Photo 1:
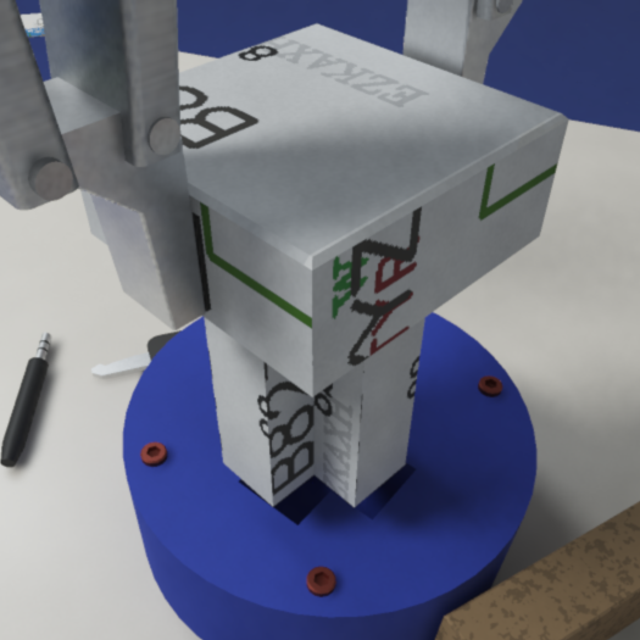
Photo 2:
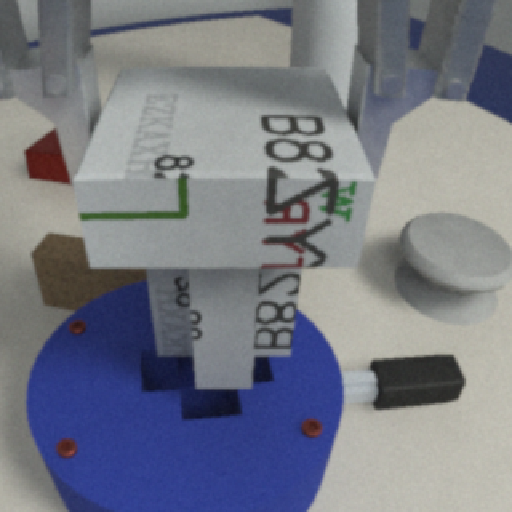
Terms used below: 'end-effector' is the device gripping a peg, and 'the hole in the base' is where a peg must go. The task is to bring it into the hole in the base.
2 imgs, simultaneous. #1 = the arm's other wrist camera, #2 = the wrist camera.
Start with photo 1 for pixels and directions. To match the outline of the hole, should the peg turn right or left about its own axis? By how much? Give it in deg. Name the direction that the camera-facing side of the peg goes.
right, 7 degrees
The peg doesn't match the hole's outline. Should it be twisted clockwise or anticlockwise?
anticlockwise
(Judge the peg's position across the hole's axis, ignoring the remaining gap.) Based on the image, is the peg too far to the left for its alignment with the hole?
Yes
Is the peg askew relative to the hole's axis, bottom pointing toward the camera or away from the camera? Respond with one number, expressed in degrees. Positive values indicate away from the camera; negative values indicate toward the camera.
-3
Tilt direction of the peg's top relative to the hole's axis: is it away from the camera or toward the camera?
away
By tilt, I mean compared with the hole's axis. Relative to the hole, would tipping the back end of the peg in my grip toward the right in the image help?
Yes
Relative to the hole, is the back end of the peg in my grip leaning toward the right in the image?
No
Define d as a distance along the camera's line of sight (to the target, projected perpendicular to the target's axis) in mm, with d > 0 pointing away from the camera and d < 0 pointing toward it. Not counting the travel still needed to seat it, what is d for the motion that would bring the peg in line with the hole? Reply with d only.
5.9
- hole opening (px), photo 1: (324, 446)
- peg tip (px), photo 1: (314, 434)
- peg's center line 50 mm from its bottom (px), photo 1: (314, 261)
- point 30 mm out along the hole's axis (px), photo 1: (330, 366)
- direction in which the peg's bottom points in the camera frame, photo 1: [0.00, 0.72, 0.69]
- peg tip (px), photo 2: (223, 336)
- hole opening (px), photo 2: (205, 366)
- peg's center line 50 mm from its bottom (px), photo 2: (223, 210)
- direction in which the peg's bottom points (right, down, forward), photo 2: [0.00, 0.72, 0.69]
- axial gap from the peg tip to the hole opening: 12.4 mm
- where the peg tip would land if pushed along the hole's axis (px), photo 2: (223, 361)
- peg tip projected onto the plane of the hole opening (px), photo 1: (312, 464)
